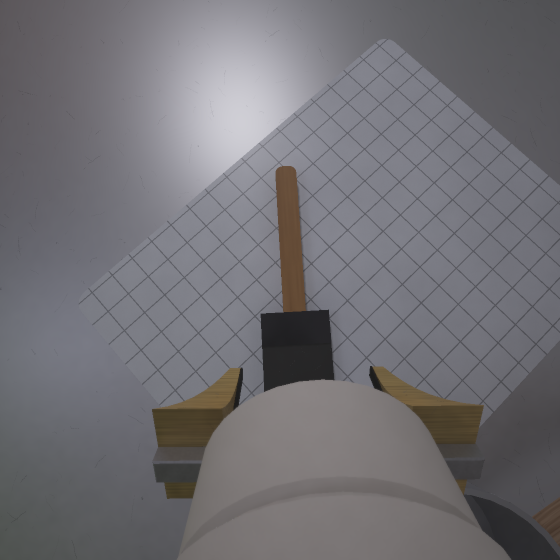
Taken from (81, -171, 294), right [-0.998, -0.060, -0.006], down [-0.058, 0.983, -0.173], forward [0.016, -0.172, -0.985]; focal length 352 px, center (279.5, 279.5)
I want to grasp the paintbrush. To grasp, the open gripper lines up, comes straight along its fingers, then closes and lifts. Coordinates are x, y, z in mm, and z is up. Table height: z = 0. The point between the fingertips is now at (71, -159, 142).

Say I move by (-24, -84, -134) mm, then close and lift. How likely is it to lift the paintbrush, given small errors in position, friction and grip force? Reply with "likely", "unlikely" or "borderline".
unlikely

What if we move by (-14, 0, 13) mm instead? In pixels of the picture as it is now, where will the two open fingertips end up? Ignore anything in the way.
(276, 377) and (415, 375)

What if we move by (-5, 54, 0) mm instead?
(245, 514) and (380, 512)
